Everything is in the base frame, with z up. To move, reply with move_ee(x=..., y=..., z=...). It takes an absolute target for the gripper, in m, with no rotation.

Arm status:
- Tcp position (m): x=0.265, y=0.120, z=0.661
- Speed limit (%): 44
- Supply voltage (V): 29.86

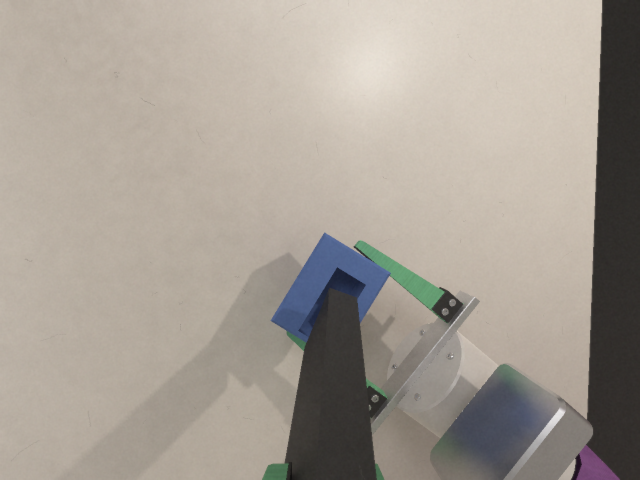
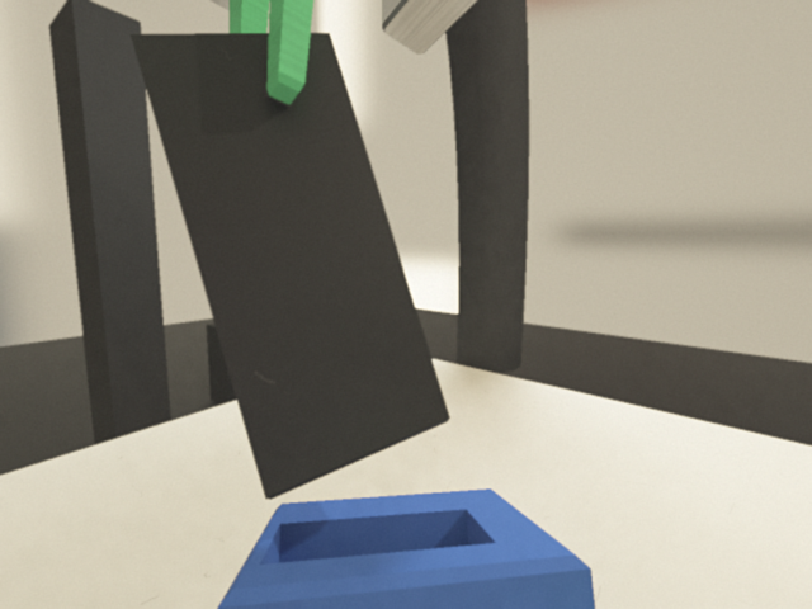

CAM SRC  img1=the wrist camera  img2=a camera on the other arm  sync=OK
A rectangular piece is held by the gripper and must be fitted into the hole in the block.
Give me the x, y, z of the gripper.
x=0.265, y=0.120, z=0.661
